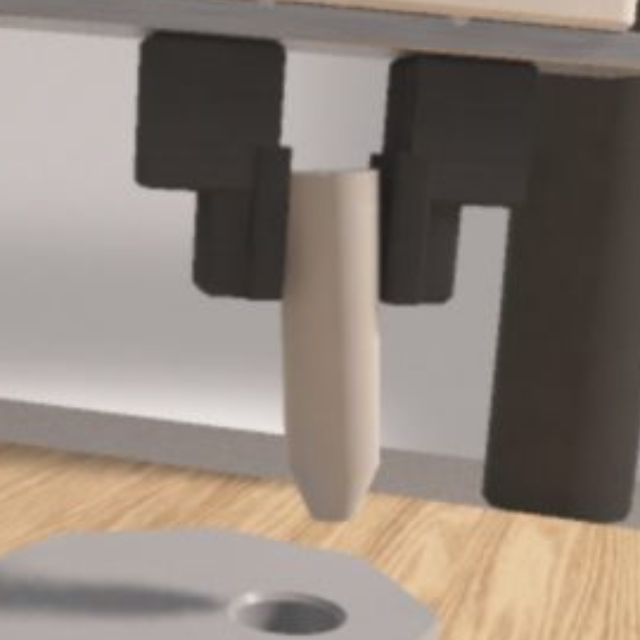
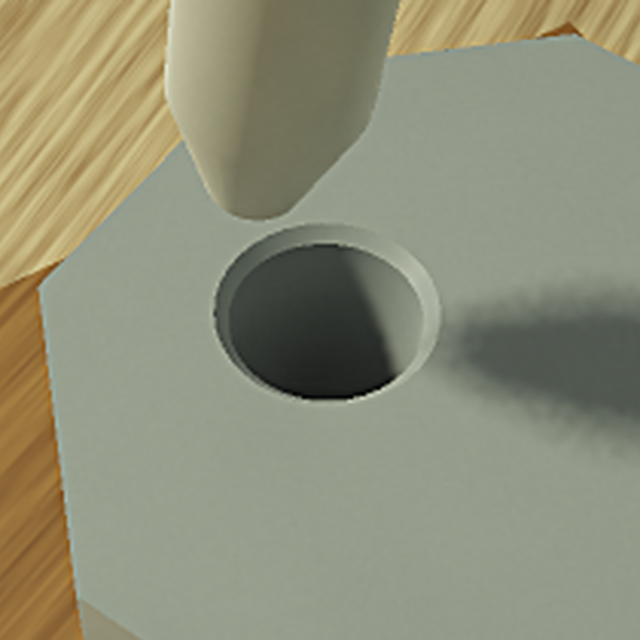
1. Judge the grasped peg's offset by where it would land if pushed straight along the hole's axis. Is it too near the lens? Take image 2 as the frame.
Yes

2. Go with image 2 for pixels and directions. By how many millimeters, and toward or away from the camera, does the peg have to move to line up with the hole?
2 mm away from the camera.

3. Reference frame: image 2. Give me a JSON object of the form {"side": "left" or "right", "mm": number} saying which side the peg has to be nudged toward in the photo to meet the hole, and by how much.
{"side": "right", "mm": 8}

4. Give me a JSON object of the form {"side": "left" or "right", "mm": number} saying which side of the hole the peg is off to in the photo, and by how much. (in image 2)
{"side": "left", "mm": 8}

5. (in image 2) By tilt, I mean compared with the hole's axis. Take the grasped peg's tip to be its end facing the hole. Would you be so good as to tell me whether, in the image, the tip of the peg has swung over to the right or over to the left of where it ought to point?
It has swung 5.5° over to the left.

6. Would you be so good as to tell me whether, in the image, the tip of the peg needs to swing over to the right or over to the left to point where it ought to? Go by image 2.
It needs to swing 5.5° over to the right.
